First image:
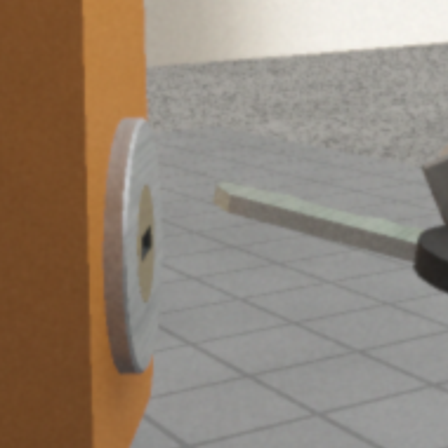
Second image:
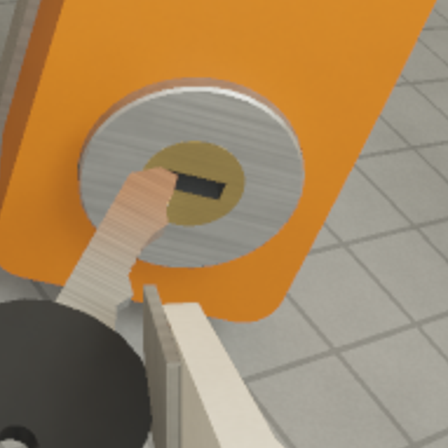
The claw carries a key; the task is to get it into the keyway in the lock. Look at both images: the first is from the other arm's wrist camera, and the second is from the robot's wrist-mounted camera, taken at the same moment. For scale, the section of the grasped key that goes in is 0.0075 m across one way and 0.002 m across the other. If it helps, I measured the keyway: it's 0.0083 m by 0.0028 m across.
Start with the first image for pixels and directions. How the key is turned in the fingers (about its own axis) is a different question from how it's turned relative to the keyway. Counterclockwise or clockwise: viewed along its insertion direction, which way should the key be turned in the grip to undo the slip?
It should be turned counterclockwise in the grip.

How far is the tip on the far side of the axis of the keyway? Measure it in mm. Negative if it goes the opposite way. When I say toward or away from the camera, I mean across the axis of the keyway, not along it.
-7.3

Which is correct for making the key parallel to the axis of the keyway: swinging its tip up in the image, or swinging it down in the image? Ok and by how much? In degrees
down, 15 degrees

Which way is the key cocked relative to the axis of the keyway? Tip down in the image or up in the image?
up

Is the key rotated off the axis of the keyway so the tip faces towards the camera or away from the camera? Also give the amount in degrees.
away, 18 degrees

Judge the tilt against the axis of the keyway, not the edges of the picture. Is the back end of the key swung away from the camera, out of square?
No
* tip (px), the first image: (218,191)
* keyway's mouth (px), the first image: (146,242)
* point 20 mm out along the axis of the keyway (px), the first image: (317,237)
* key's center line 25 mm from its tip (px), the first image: (432,248)
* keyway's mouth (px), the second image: (192,184)
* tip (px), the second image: (166,177)
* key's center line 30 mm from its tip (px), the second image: (61,367)
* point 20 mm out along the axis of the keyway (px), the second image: (203,292)
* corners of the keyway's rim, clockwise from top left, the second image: (164,168), (226,183), (218,200), (157,185)
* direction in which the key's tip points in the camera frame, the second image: [0.42, -0.70, 0.58]
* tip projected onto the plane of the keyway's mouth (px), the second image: (162,131)
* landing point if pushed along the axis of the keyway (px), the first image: (136,194)

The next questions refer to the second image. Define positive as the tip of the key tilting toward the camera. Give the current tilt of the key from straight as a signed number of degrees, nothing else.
3

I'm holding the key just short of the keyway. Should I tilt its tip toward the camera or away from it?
Away from the camera.
